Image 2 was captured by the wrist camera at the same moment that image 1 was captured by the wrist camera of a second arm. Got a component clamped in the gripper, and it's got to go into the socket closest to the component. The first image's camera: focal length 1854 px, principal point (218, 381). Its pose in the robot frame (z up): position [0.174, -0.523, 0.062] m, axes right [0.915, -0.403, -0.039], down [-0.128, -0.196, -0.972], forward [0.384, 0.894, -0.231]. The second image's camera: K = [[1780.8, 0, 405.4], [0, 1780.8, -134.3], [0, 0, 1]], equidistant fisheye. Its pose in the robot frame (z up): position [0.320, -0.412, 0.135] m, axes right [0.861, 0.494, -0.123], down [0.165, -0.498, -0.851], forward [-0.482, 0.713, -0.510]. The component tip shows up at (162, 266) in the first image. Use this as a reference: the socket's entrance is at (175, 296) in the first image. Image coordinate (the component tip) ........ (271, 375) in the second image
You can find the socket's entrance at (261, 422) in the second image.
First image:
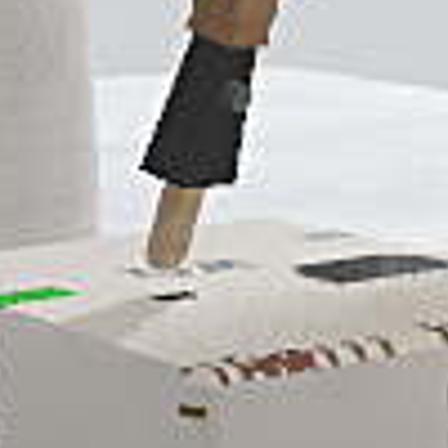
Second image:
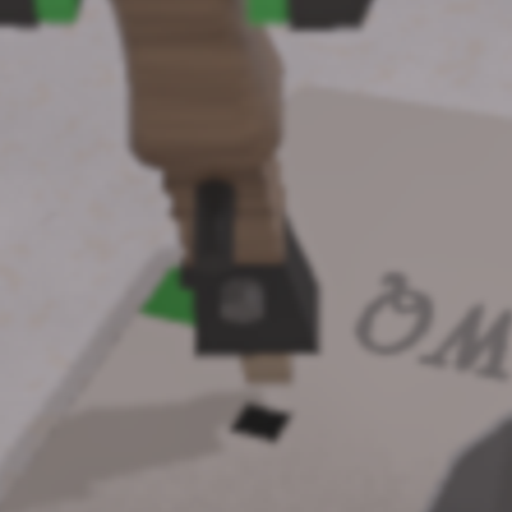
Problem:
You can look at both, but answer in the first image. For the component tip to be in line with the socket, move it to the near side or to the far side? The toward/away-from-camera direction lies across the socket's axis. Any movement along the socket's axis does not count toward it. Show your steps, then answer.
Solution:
The first image: tip at (162, 266), socket at (175, 296)
The second image: tip at (271, 375), socket at (261, 422)
Let g be the gap along the axis, d the offset away from the first image's camera, and s the offset to the right in the first image
s ≈ -1.3 mm
In the first image it looks 3.3 mm out along the axis: 0.98 g + 0.19 d = 3.3
In the second image it looks 1.9 mm across the axis (right is positive): 0.92 d + 0.4 s = 1.9
Solving: g = 2.9 mm, d = 2.6 mm
Answer: Near side

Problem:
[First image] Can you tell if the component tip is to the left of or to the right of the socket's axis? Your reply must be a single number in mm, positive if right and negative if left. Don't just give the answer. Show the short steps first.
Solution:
Tip at (162, 266), socket at (175, 296)
Gap along the axis ≈ 2.9 mm
Pushed straight in, it lands at (163, 292)
Its miss has a component of 11.9 px left
Scale that way ≈ 9.13 px/mm
Offset = 11.9 / 9.13 = 1.3 mm
Answer: -1.3

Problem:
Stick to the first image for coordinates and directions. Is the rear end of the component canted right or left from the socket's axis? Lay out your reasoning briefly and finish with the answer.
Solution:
Tip at (162, 266)
20 mm back along its center line: (210, 93)
If it were straight, that would be at (153, 83)
The difference has a component of 56.5 px right
At about 9.36 px/mm, that's 56.5 / 9.36 = 6.0 mm
Its rear end leans asin(6.0 / 20) = 17° that way, so its tip points left
Answer: Right

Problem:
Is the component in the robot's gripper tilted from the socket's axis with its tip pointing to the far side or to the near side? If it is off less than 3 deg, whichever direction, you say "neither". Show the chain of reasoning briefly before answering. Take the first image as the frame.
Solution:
If it were straight, the component would be seen about 80° from end-on
It's seen about 73° from end-on
Its rear end leans 80 - 73 = 7° to the near side, so its tip points to the far side
Answer: Far side

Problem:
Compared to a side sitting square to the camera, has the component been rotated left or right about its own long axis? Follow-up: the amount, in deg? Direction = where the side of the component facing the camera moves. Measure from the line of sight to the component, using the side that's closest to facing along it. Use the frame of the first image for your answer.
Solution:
Hard to tell from this view: somewhere between 76 deg left and 16 deg left. I'd look again from closer, or from another side.

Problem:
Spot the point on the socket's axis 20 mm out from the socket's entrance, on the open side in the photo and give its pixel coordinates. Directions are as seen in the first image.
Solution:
(167, 111)

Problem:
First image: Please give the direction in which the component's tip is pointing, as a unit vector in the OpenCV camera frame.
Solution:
[-0.27, 0.90, 0.34]

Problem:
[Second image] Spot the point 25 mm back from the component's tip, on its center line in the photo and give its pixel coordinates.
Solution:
(236, 233)

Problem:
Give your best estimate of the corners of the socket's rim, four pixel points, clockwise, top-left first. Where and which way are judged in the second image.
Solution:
(246, 402), (293, 414), (275, 443), (229, 430)

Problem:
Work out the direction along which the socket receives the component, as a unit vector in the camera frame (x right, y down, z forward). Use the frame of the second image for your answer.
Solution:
[0.12, 0.85, 0.51]

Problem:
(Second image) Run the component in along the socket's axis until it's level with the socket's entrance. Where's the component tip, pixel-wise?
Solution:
(277, 398)
